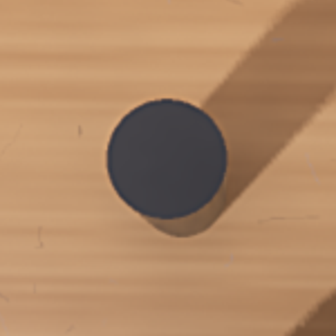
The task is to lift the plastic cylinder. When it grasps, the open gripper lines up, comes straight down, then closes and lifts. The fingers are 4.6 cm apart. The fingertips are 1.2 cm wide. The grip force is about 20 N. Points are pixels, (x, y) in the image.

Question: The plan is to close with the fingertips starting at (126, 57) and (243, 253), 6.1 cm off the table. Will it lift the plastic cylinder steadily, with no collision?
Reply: Yes
